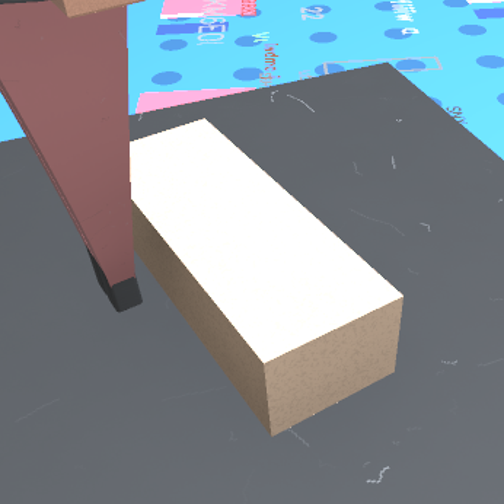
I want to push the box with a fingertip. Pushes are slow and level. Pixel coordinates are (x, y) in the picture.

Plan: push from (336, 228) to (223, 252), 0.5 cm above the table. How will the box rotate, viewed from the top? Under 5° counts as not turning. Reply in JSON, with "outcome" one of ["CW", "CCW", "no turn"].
{"outcome": "CCW"}
